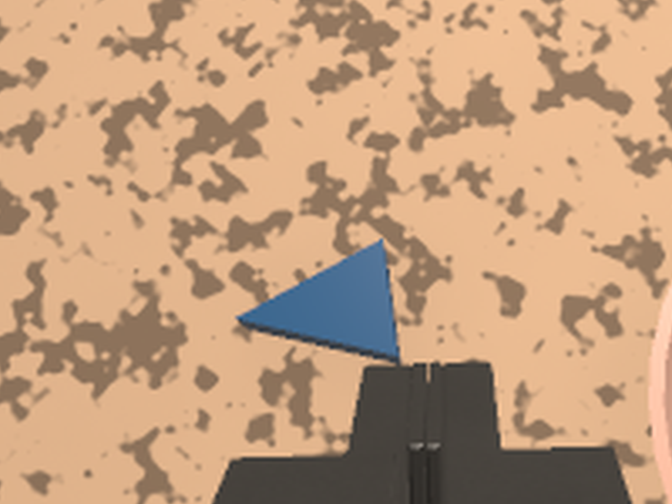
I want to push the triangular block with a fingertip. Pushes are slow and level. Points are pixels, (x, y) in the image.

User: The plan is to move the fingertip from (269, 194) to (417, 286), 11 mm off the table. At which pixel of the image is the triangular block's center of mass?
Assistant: (342, 309)

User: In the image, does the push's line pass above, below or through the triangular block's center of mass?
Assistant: Above it

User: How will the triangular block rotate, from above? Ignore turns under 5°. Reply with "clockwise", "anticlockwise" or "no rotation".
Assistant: clockwise
